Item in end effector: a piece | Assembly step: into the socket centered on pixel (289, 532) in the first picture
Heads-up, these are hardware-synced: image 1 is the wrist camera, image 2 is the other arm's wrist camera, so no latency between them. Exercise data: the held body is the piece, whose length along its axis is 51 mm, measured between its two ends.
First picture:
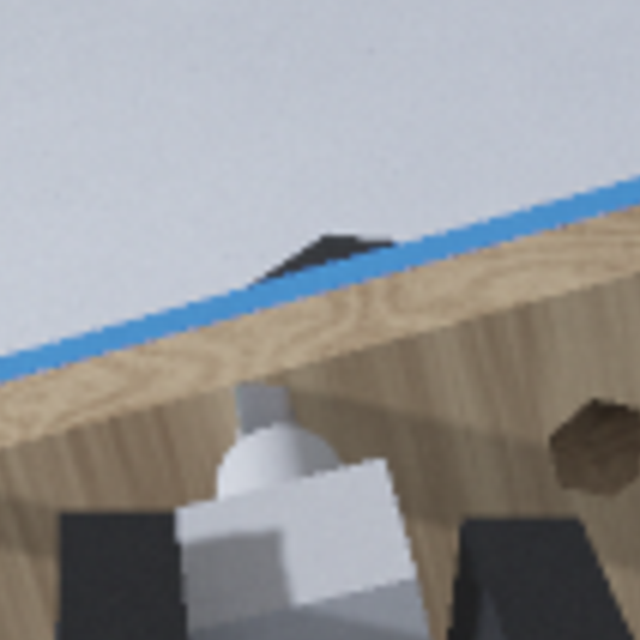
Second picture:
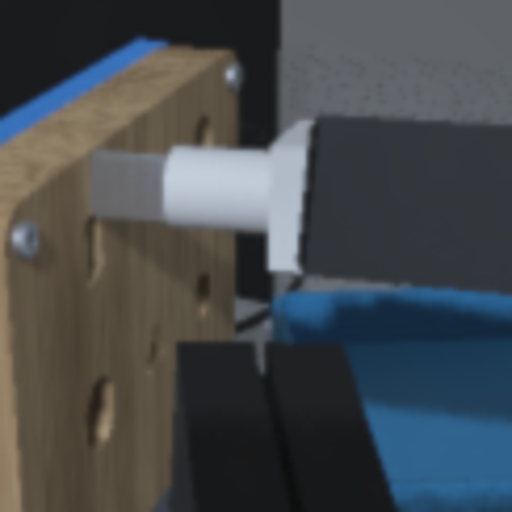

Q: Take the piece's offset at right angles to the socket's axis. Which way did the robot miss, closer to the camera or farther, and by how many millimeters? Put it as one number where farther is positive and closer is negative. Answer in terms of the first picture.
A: -11 mm
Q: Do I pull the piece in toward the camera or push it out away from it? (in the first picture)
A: Push it out away from the camera, 11 mm.
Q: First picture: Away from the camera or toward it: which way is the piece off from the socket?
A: toward
